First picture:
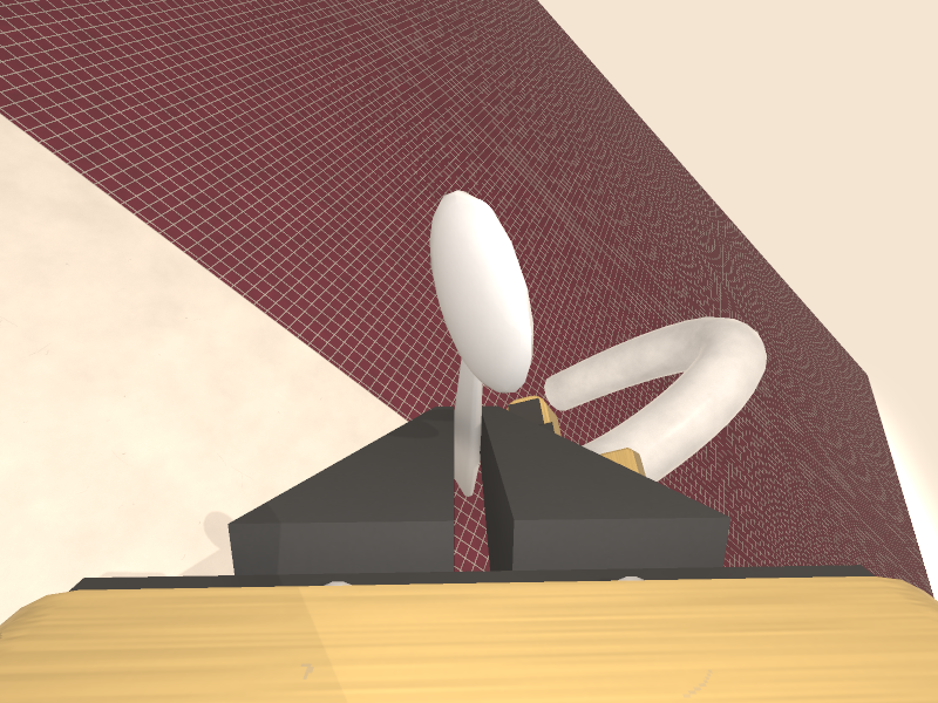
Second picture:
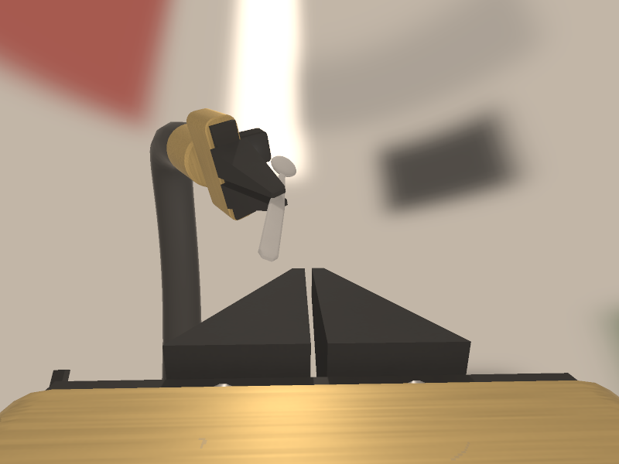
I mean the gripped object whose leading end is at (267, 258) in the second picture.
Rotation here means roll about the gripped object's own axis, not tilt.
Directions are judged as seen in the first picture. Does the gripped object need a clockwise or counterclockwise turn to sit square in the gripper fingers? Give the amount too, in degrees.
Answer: Clockwise, 31°
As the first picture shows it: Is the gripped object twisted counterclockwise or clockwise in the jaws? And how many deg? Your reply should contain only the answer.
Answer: Counterclockwise, 31°
